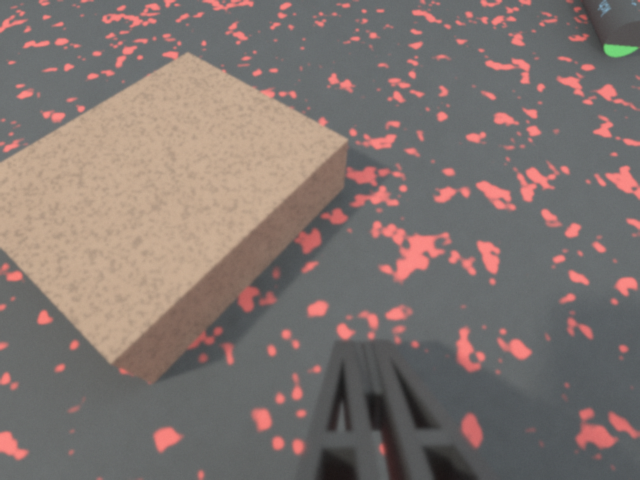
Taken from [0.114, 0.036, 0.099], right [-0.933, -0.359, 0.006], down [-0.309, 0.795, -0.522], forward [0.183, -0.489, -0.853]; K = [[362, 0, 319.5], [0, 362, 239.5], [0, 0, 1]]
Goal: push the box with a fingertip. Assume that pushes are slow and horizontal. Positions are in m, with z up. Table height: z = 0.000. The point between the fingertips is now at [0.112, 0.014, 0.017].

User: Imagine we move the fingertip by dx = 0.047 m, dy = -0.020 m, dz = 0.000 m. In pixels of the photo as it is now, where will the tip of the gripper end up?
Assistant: [219, 223]

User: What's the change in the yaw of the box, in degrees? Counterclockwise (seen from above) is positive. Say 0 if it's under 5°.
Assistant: 0
